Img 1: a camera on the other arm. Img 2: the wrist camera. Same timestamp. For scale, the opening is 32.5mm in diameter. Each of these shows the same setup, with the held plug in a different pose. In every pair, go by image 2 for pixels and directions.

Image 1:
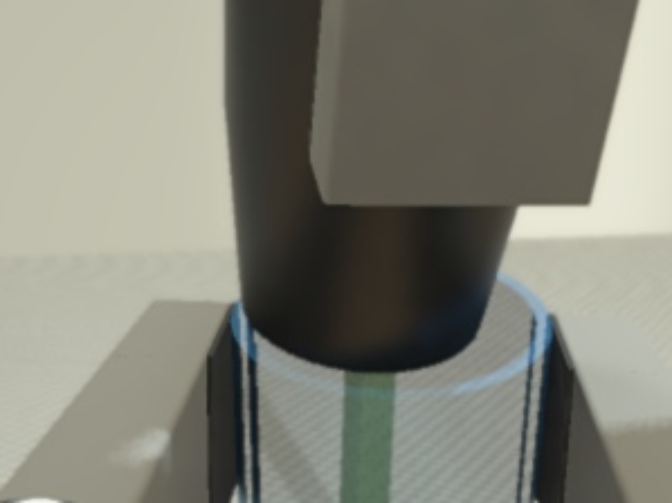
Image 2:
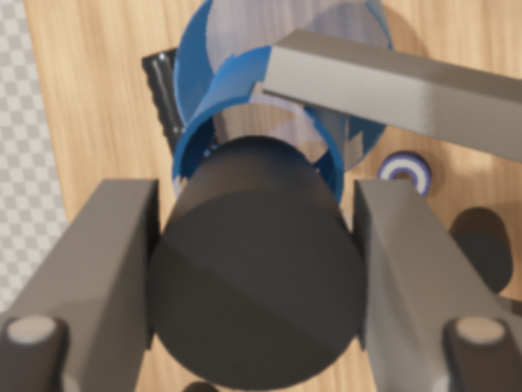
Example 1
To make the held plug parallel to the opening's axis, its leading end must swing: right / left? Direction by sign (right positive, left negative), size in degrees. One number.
+5

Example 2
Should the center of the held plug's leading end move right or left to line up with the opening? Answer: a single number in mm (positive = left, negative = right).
+0.9

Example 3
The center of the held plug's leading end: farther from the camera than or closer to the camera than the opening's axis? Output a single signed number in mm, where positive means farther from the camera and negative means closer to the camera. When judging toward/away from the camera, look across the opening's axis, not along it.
+3.3

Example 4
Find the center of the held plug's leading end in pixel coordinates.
(256,198)

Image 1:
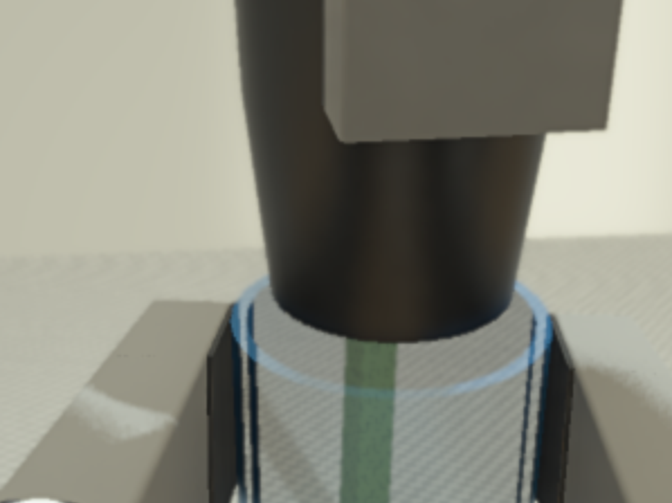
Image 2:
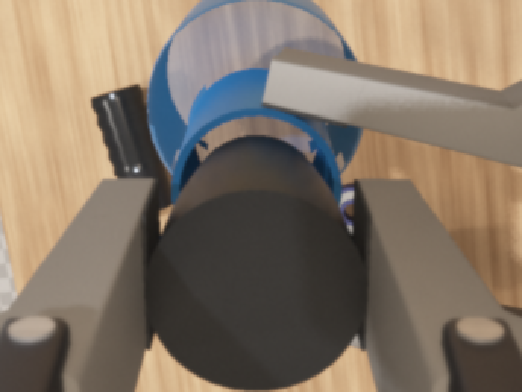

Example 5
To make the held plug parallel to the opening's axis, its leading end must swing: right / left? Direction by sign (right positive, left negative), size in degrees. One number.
0

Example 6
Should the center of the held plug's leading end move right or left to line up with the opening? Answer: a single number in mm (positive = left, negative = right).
-0.1

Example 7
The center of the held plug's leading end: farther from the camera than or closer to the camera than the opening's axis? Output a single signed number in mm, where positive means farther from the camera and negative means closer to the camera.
+0.1

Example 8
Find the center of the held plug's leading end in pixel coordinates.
(256,198)

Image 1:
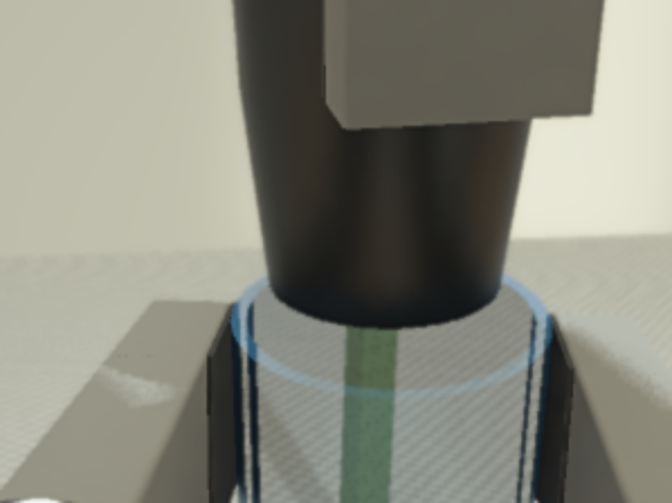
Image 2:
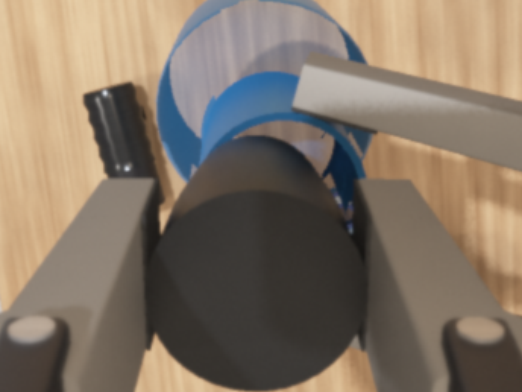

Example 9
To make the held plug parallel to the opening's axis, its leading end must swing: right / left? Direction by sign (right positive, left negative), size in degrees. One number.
-2

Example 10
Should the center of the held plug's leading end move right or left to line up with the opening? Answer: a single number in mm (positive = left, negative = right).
-5.4

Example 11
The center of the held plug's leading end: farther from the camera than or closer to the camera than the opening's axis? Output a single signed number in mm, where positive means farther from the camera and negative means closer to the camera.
-1.2

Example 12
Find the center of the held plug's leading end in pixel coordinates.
(256,198)

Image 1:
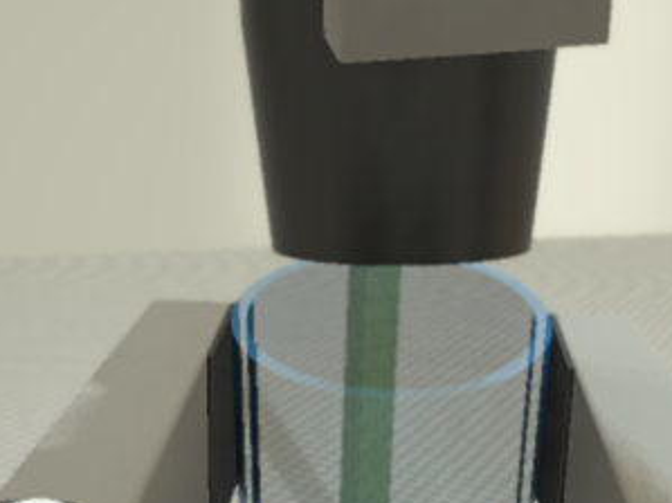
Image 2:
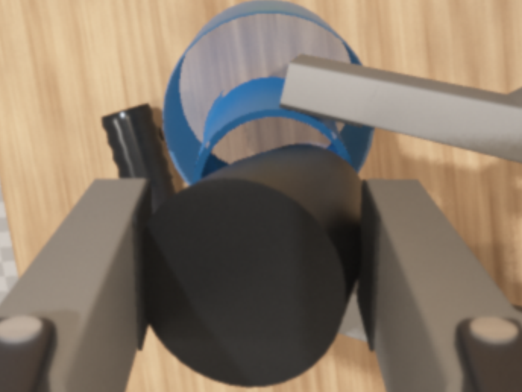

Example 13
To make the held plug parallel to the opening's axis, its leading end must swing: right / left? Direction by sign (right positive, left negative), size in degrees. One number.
-16

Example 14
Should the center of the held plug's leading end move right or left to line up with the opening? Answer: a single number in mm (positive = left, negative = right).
+5.7

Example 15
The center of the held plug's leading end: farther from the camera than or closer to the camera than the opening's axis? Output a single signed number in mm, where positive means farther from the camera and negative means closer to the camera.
+1.2

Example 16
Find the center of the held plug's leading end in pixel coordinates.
(303,207)
